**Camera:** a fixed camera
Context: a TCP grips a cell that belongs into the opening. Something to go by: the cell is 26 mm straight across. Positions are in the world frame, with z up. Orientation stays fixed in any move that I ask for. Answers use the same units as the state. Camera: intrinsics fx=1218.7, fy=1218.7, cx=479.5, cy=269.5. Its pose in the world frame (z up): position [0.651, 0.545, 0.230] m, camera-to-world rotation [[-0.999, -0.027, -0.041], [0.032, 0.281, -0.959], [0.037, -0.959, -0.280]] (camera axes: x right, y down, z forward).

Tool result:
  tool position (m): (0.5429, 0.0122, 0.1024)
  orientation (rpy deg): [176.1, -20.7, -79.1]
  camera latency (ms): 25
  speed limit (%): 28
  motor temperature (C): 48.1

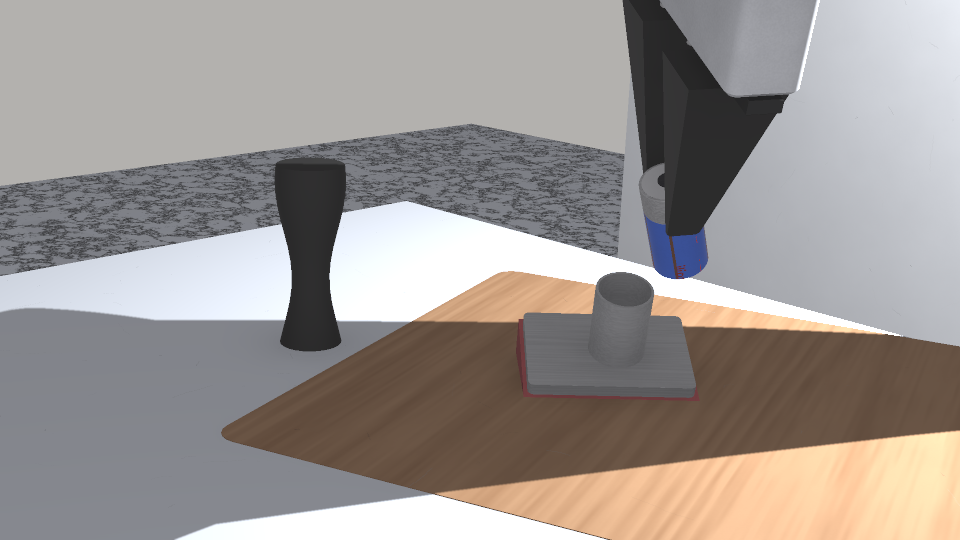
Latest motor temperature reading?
48.1 C

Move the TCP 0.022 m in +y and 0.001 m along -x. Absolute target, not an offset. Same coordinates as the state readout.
(0.5419, 0.0342, 0.1024)

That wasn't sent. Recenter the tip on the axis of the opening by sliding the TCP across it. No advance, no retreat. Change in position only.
(0.0200, -0.0176, 0.0068)
